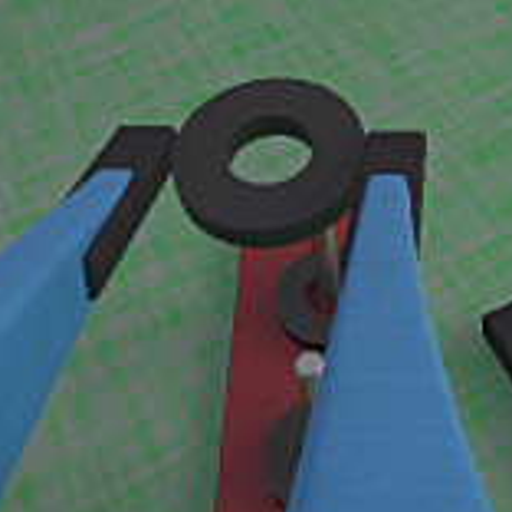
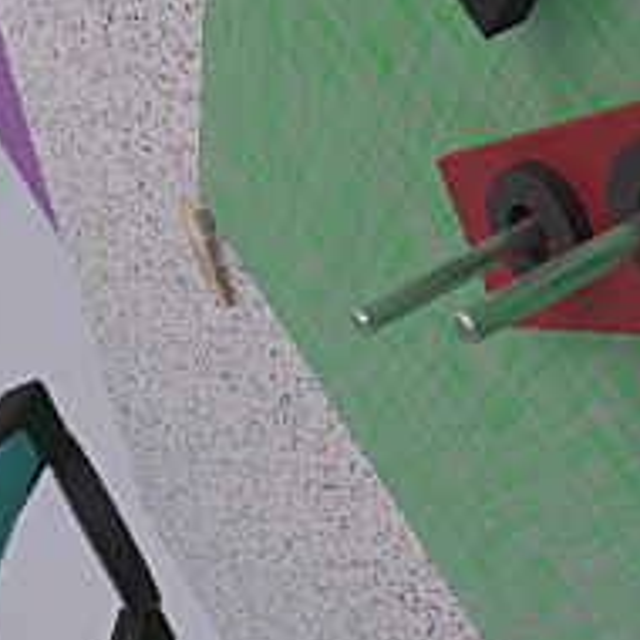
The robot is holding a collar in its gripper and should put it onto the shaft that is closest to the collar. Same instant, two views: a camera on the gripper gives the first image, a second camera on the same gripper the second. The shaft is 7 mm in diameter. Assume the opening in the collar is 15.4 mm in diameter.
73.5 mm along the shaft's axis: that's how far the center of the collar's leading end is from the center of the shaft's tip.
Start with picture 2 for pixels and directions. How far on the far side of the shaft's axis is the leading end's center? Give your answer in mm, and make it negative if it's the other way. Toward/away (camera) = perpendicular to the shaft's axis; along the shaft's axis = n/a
-1
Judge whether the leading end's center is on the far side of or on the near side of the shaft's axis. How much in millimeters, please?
Near side, 1 mm
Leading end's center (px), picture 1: [272, 168]
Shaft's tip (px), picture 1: [308, 363]
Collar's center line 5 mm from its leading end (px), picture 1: [269, 151]
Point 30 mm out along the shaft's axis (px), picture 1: [295, 295]
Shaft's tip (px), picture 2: [462, 330]
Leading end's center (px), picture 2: [115, 516]
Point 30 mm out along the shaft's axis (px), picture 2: [329, 403]
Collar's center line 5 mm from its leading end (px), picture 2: [89, 530]
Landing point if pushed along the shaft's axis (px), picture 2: [462, 327]
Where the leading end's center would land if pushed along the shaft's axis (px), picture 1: [311, 365]
